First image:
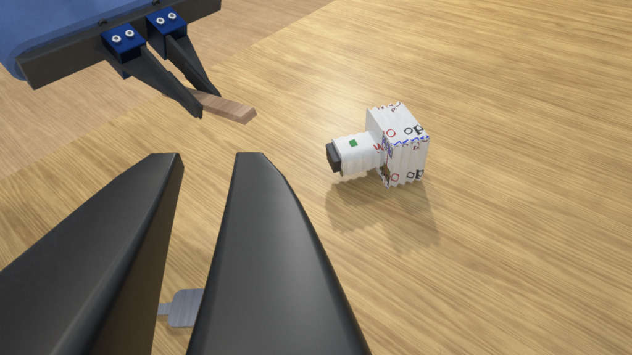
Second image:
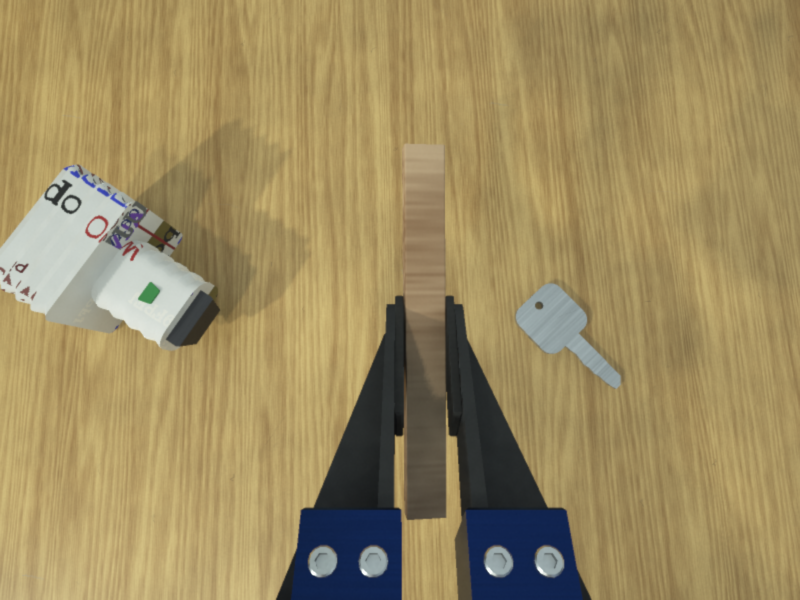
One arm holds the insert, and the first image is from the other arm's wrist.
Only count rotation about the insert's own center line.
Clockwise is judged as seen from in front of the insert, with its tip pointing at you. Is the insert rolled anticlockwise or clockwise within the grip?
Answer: Anticlockwise

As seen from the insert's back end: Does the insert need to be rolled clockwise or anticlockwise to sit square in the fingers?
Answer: Anticlockwise

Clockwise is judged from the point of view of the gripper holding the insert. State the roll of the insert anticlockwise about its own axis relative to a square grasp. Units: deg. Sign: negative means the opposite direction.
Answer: -7

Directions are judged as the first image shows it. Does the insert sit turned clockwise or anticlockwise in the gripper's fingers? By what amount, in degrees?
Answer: Anticlockwise, 7°
